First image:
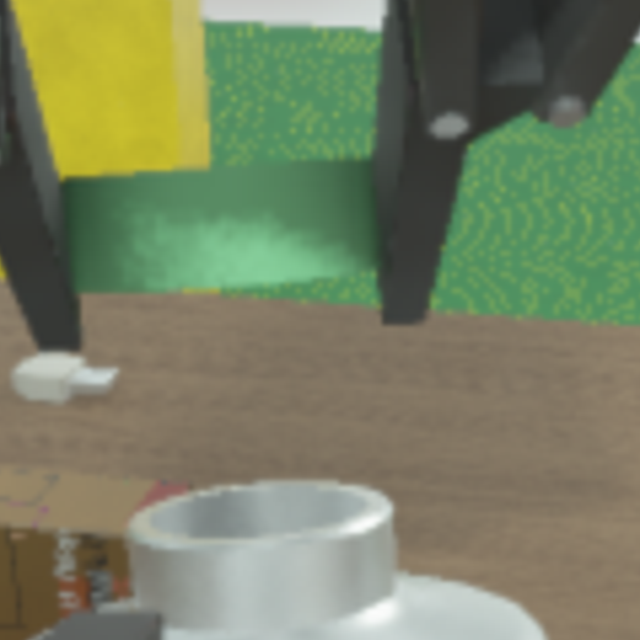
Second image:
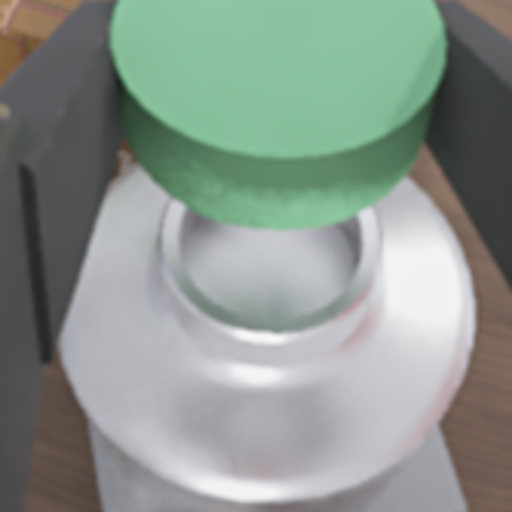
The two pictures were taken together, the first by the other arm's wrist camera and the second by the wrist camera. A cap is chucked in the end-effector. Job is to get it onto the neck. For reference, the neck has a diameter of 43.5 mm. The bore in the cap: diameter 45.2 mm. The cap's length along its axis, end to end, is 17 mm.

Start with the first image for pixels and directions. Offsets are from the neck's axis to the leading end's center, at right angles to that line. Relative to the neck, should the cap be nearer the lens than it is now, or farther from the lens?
Nearer
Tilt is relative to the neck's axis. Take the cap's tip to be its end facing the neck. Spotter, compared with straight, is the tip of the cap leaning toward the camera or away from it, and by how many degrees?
Toward the camera, 3°
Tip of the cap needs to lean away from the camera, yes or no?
Yes
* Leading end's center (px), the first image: x=228, y=279
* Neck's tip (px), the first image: x=258, y=511
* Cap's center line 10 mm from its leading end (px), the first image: x=221, y=212
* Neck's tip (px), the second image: x=271, y=235
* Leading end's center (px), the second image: x=274, y=103
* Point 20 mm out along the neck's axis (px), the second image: x=276, y=176
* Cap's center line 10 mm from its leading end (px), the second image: x=277, y=57
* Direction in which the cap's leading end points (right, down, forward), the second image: [0.00, 0.69, 0.72]
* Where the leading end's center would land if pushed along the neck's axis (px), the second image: x=265, y=225
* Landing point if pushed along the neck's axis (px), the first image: x=252, y=508
